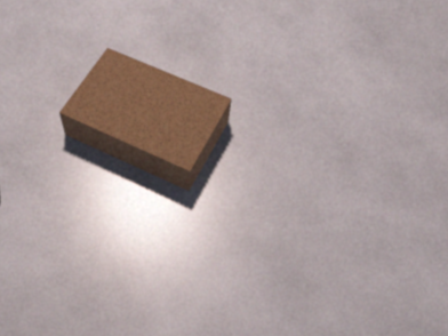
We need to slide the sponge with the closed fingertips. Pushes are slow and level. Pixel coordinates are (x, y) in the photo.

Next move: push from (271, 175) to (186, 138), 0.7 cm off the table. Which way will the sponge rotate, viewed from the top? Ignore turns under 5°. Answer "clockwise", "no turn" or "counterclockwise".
no turn
